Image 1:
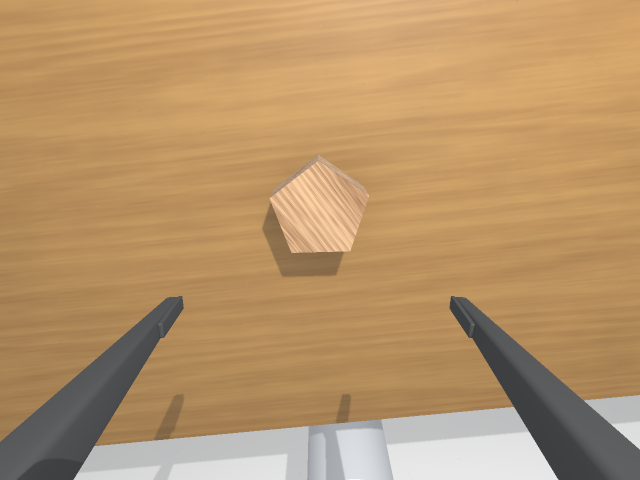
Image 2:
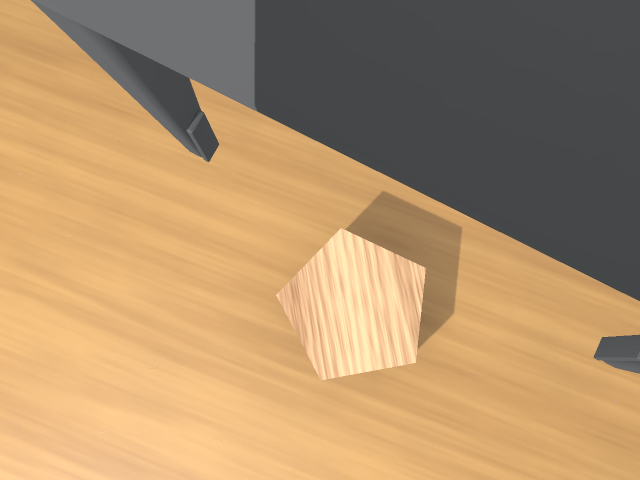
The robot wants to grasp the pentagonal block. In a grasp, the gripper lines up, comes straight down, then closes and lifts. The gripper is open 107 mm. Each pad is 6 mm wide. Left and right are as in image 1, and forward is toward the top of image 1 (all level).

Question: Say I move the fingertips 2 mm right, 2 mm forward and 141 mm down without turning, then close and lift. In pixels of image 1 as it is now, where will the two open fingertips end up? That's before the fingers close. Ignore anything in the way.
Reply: (247, 209) and (391, 209)

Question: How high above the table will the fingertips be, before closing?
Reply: 5 mm

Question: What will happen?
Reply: It's held firmly, and lifts cleanly.
